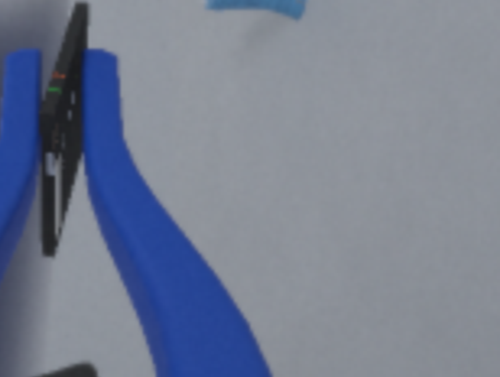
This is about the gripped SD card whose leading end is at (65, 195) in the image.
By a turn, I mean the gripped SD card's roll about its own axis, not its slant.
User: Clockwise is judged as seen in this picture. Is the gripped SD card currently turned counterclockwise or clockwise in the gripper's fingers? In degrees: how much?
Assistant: Clockwise, 13°

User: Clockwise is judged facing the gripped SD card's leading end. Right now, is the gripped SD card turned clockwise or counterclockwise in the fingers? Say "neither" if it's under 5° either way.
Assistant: Counterclockwise

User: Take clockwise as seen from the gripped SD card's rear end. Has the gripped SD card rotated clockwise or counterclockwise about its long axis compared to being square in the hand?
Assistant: Clockwise

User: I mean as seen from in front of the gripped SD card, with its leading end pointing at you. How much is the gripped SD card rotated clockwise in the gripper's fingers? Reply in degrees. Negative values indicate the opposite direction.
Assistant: -13
